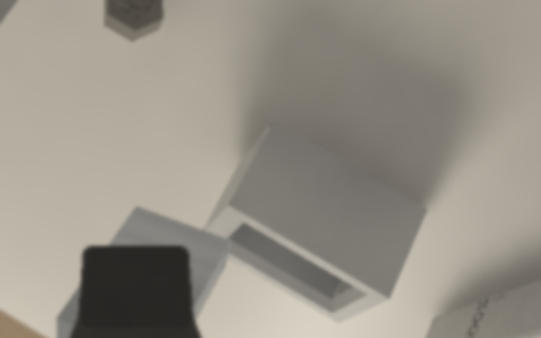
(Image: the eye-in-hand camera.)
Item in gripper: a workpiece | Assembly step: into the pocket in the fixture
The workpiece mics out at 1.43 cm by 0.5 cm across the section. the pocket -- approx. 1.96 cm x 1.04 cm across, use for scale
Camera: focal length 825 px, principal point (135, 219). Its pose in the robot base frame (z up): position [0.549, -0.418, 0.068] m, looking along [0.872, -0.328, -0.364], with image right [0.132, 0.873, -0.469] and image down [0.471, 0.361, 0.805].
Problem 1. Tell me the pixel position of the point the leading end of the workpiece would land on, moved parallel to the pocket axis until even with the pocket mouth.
(207, 187)
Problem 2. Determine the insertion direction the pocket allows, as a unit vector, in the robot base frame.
[0.00, 0.00, -1.00]
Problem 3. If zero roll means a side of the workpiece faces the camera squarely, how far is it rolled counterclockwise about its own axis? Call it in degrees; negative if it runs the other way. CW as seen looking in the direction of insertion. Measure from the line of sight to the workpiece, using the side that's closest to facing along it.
16
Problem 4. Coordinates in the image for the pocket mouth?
(286, 268)
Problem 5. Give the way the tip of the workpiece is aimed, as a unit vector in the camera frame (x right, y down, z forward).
[0.42, -0.59, 0.69]
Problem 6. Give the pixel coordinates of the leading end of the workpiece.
(182, 233)
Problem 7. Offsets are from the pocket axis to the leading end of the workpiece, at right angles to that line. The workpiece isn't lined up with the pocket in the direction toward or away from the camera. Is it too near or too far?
Too near
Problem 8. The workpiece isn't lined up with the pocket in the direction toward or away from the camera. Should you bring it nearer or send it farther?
Farther
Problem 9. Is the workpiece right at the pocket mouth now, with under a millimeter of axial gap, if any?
no
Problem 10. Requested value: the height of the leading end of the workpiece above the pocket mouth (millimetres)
8.2
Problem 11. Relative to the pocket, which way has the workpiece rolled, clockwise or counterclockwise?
counterclockwise
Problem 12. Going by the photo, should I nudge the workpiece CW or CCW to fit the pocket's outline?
Nudge it 18° CW.
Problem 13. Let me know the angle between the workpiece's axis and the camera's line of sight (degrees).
46
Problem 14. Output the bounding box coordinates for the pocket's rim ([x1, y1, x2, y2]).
[223, 226, 355, 306]
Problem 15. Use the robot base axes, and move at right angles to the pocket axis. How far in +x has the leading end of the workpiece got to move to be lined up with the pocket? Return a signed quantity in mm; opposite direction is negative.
16.1
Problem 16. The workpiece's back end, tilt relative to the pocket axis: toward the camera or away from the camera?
toward
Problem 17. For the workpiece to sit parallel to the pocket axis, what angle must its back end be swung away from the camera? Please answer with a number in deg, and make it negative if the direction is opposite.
22
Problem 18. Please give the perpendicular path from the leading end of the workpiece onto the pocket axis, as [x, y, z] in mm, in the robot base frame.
[16.1, 12.7, 0.0]
